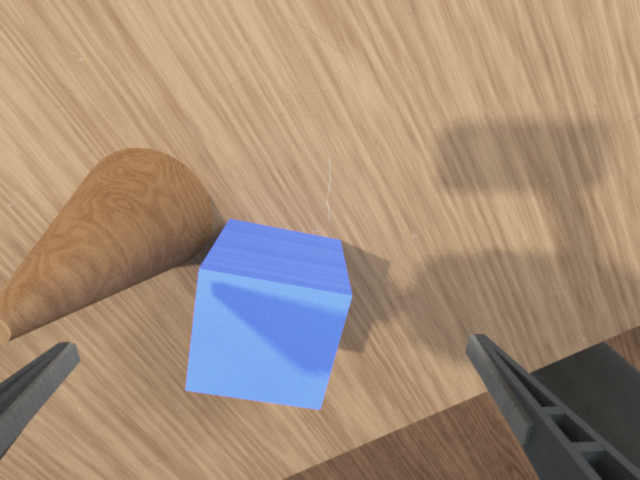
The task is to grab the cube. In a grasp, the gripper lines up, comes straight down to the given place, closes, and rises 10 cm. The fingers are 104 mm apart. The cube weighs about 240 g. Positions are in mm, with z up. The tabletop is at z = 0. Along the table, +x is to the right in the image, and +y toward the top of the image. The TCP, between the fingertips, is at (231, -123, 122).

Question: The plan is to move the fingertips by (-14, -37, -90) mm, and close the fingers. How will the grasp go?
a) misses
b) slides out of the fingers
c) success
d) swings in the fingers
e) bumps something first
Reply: c
